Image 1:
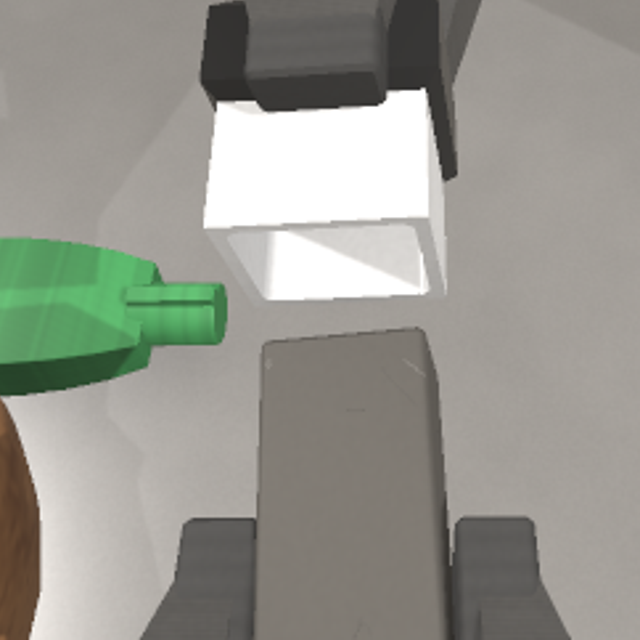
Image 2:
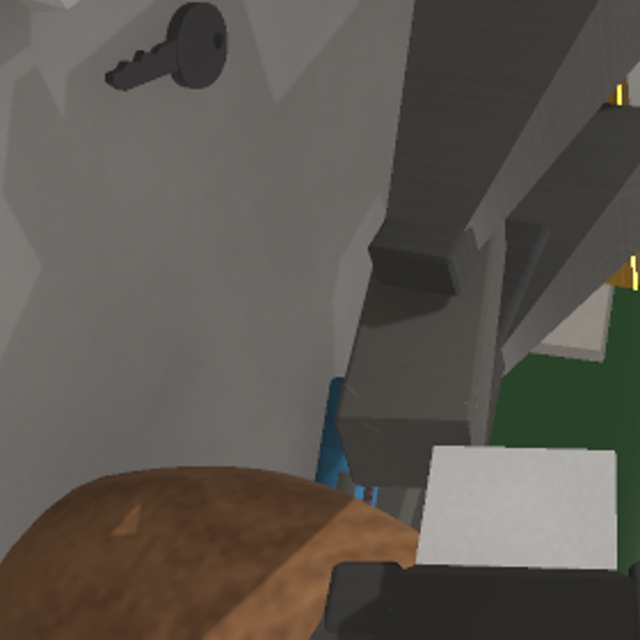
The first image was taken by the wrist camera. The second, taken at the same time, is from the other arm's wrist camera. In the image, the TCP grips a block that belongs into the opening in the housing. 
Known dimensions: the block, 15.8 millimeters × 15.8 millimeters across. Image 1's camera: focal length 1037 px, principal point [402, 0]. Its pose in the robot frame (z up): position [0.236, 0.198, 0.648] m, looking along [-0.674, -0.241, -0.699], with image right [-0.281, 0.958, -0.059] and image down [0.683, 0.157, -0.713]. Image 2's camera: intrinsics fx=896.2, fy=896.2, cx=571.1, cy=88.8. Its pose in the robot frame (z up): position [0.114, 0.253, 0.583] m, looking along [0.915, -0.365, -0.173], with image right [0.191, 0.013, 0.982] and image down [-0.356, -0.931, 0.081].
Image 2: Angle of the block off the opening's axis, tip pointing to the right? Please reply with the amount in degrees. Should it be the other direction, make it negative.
0

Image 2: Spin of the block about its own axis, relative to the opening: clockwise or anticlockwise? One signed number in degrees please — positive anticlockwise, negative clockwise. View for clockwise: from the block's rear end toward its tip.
0

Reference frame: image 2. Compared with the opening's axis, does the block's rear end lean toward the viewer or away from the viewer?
Toward

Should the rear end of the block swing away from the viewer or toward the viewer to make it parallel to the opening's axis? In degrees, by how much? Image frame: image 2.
Away, 3 deg

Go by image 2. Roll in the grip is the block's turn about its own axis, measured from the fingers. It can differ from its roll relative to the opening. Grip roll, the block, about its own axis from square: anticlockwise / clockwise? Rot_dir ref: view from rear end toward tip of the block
Anticlockwise

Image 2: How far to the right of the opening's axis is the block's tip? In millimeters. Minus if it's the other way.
-14
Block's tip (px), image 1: [354, 358]
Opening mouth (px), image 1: [333, 265]
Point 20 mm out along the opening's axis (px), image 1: [325, 502]
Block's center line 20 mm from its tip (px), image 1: [359, 585]
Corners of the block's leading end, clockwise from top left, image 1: [265, 341], [420, 326], [434, 374], [295, 386]
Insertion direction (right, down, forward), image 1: [-0.01, -0.81, 0.59]
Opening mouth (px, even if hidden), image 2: [526, 495]
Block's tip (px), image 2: [409, 457]
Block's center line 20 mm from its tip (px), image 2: [434, 315]
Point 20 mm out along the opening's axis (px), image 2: [535, 348]
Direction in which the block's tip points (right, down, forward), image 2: [-0.03, 0.64, -0.77]
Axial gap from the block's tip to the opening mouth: 4 mm
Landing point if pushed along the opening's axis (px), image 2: [403, 492]
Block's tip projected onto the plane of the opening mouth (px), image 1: [354, 316]

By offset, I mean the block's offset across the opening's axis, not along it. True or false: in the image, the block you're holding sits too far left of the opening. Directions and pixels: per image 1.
False

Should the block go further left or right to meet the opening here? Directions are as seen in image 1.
left
